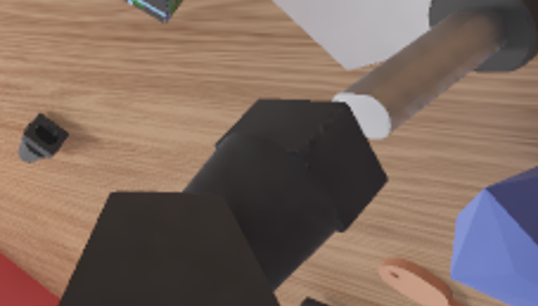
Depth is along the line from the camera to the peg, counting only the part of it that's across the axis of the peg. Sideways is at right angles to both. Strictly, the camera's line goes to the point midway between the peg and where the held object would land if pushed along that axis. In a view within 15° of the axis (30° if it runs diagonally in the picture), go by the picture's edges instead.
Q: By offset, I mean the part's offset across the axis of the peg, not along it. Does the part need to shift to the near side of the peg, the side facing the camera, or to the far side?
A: far
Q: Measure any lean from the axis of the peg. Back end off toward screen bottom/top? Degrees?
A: Toward screen bottom, 10.0°
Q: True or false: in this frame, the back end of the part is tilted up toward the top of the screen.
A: False
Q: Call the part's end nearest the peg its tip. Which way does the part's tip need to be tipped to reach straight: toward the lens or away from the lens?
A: Away from the lens, by 6.0°.
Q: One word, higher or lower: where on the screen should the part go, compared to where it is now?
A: lower
